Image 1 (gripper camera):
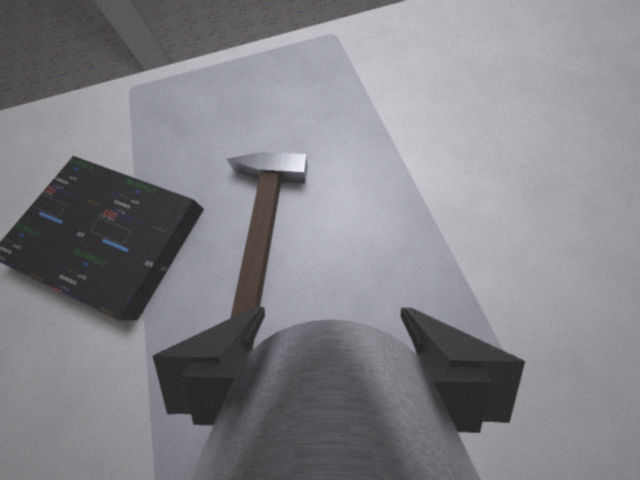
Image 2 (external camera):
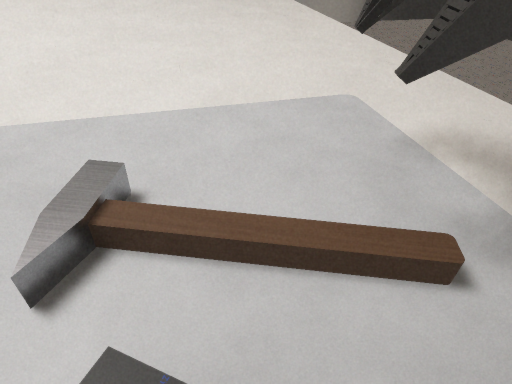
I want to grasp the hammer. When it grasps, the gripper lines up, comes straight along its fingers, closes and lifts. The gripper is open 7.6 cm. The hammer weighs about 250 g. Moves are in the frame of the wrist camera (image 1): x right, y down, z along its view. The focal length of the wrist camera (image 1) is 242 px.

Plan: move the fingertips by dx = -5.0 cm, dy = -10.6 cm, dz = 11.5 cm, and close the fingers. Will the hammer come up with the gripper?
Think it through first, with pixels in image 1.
Open fingertips: [242, 177] and [314, 176]
Their height above the table: 0.9 cm
Way in: clear.
The fingers overlap it by 1.0 cm from their tips.
Width at the pads: 4.8 cm
Once gripped, the pads press on it about 5° from head-on.
Weight: about 250 g
Center of mass: [272, 177]
The pads can hold that.
Answer: Yes
